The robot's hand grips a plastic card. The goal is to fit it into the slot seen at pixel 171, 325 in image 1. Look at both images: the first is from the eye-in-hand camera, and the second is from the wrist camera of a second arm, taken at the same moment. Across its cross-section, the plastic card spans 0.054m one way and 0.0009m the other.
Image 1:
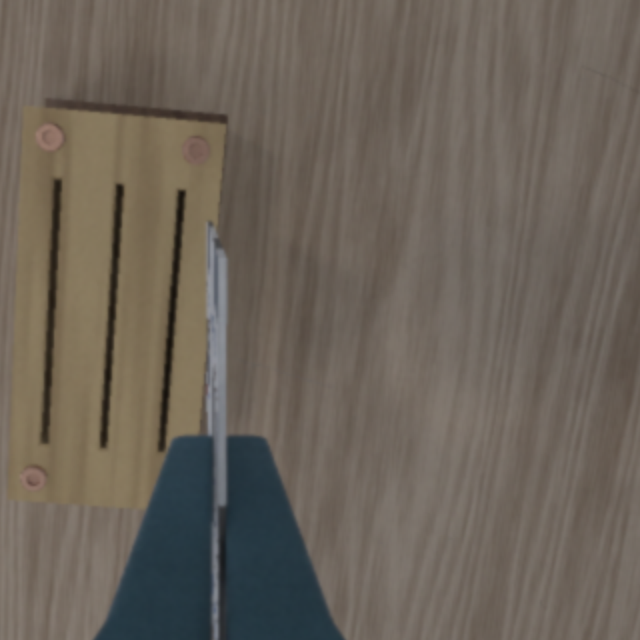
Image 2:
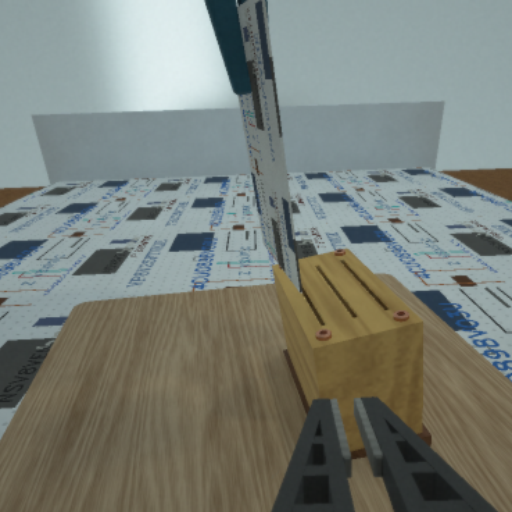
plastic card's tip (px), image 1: x=209, y=362
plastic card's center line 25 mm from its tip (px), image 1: x=212, y=389
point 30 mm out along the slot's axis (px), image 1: x=169, y=357
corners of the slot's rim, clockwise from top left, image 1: x=177, y=193, x=185, y=194, x=165, y=449, x=157, y=449
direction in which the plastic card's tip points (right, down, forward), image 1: [-0.03, -0.20, 0.98]
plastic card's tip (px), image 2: x=280, y=265
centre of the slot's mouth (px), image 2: x=305, y=294
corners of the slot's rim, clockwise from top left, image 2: x=290, y=272, x=293, y=271, x=325, y=323, x=320, y=324
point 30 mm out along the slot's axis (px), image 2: x=295, y=224
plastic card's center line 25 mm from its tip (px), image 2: x=271, y=205
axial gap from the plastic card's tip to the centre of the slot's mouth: 1.34 cm
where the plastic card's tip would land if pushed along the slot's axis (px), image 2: x=285, y=294
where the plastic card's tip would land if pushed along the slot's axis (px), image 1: x=207, y=348
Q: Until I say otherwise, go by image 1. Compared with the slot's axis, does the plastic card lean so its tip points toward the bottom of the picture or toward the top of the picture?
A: down
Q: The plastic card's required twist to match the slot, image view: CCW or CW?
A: CW
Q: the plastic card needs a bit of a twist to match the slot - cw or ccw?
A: cw
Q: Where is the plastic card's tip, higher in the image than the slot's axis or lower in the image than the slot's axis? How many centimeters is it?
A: 0.48 cm lower
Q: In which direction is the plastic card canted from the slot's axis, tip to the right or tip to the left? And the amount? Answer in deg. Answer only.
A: 0.7° right
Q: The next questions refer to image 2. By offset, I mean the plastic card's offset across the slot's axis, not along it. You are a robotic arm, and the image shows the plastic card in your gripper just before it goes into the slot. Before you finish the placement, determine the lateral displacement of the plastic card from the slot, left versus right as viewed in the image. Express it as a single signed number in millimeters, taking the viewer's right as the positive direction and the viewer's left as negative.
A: -8.4 mm
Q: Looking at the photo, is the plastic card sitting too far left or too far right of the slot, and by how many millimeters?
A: Too far left, 8.4 mm
